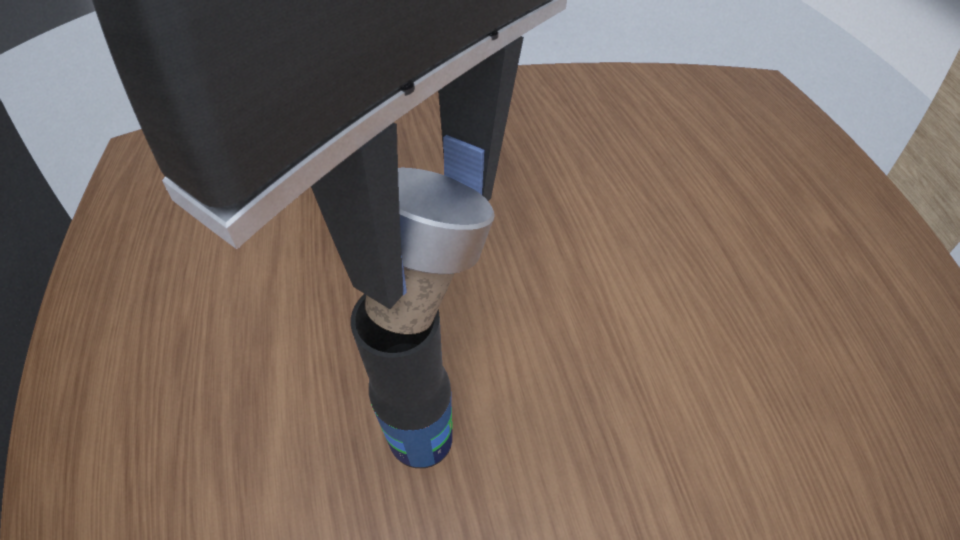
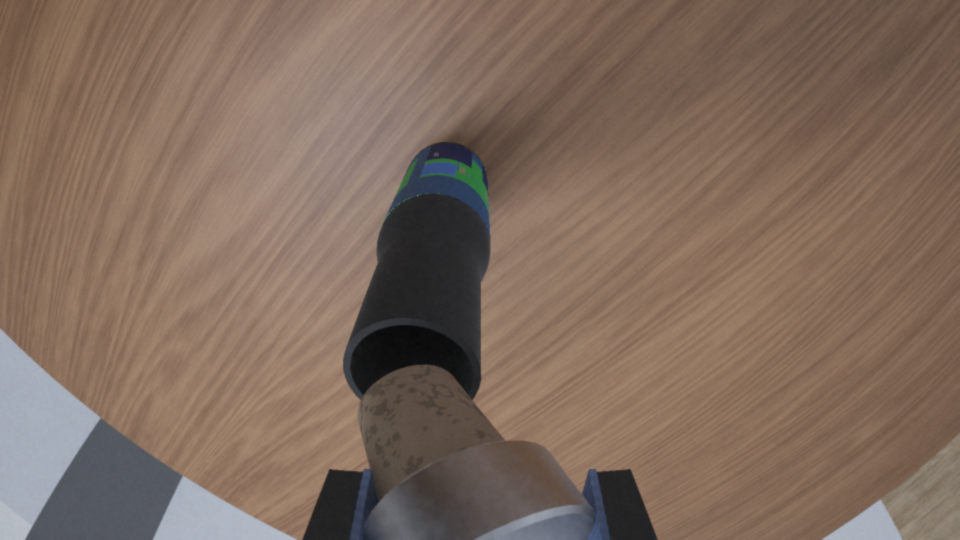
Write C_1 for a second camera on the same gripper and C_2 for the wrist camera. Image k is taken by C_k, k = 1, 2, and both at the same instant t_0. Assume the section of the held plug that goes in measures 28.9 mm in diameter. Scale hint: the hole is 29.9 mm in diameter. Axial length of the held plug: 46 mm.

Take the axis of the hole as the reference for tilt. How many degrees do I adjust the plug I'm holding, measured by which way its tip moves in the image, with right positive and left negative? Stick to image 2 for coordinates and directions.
25.8°
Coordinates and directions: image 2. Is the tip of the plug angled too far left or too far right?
Too far left
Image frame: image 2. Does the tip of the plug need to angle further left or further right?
Further right
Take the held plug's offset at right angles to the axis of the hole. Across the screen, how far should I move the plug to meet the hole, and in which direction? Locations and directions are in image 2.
0.6 mm to the left
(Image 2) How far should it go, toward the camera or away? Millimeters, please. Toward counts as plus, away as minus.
+3.0 mm
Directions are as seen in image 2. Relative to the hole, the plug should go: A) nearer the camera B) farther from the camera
A
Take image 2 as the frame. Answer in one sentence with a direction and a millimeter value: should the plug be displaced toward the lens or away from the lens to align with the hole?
It should be displaced 3.0 mm toward the lens.
